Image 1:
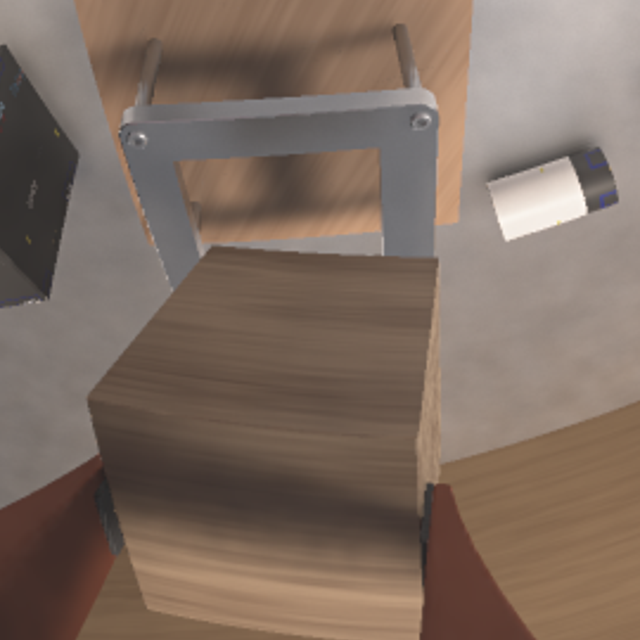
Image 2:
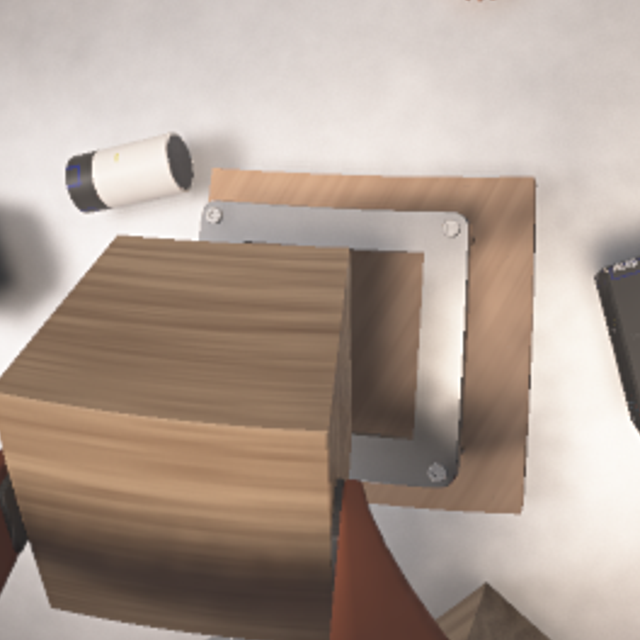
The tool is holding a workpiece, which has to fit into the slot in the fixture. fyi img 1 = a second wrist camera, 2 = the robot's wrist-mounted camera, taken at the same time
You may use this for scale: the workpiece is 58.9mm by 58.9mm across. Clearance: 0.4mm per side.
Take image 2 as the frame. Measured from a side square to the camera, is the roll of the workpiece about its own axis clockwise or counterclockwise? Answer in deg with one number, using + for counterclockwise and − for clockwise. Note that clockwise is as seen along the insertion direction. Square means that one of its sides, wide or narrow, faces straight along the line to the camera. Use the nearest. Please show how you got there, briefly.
Across its leading end, its midline runs from (129, 332) to (350, 347)
Square to the camera, that would run from (131, 302) to (344, 377)
So it's rolled about 19° counterclockwise
So: 19

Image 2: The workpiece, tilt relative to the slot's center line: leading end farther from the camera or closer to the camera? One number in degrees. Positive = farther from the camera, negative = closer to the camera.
9

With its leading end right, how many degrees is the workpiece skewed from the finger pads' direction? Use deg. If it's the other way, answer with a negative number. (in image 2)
0

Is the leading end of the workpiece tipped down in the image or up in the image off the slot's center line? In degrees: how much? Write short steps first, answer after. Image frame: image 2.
Leading end at (237, 342)
50 mm back along its center line: (196, 459)
If it were straight, that would be at (142, 344)
The difference has a component of 118.2 px down in the image
At about 4.68 px/mm, that's 118.2 / 4.68 = 25.3 mm
Its tail end leans asin(25.3 / 50) = 30° that way, so its leading end points up in the image
So: 30° up

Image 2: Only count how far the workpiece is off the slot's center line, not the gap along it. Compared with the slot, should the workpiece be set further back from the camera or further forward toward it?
Further forward
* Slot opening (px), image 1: (286, 222)
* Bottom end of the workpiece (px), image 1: (329, 350)
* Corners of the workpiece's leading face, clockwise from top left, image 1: (212, 244), (439, 256), (441, 440), (235, 425)
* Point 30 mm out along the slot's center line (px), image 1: (291, 302)
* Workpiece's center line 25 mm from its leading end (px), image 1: (311, 401)
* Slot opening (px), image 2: (324, 339)
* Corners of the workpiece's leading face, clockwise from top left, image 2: (118, 233), (349, 246), (352, 435), (141, 419)
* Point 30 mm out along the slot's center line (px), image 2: (293, 341)
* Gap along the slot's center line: 47.6 mm
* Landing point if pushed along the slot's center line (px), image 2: (295, 340)
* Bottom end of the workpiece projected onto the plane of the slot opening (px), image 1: (316, 218)

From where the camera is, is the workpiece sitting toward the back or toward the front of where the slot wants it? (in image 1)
front

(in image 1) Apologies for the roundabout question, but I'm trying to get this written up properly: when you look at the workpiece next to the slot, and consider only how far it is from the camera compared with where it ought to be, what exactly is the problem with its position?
It's too close to the camera

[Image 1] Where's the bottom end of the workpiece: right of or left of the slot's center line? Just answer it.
Right

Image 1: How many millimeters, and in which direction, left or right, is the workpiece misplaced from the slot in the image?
9.2 mm, right
